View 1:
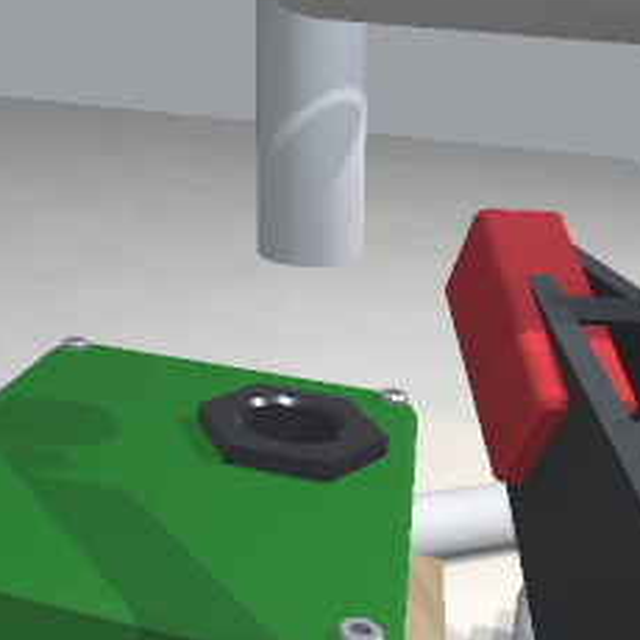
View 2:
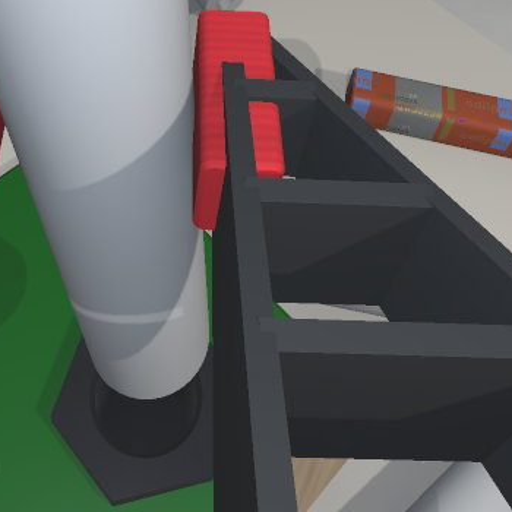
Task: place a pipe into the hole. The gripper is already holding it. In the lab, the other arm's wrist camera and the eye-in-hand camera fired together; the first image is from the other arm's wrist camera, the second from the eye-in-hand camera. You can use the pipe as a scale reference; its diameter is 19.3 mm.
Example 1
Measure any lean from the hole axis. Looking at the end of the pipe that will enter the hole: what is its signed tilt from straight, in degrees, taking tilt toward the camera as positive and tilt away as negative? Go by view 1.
-4.0°

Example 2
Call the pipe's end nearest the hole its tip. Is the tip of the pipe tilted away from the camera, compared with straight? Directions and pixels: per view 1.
Yes

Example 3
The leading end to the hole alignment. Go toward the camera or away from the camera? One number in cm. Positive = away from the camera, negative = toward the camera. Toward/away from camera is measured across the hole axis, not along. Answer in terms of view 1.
0.12

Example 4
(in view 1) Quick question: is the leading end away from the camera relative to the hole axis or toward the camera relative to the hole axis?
toward

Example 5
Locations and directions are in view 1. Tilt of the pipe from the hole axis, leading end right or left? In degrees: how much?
4.8 degrees right
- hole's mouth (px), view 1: (291, 419)
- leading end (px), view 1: (310, 251)
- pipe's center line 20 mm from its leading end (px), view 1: (310, 144)
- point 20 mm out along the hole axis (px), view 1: (300, 318)
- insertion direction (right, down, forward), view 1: [-0.07, 0.99, 0.15]
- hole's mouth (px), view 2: (146, 393)
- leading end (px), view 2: (149, 333)
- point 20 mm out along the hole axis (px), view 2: (149, 355)
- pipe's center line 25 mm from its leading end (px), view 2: (134, 262)
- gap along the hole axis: 3.33 cm
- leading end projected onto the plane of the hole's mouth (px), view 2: (144, 400)
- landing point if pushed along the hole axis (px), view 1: (294, 422)
